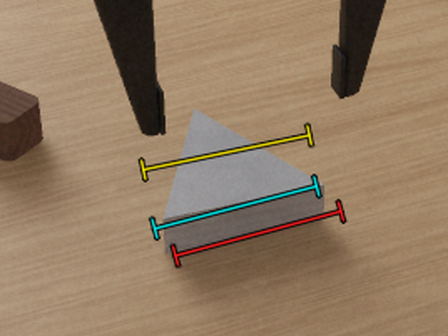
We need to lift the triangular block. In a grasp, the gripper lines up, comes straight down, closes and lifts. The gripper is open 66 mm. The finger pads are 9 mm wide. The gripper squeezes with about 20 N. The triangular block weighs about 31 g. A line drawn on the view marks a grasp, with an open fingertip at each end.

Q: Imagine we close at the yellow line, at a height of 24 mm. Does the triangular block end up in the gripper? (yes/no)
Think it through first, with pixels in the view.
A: Open fingertips: (143, 169) and (309, 135)
Way in: clear.
Between the pads: nothing. They close 8 mm short of it.
Answer: no
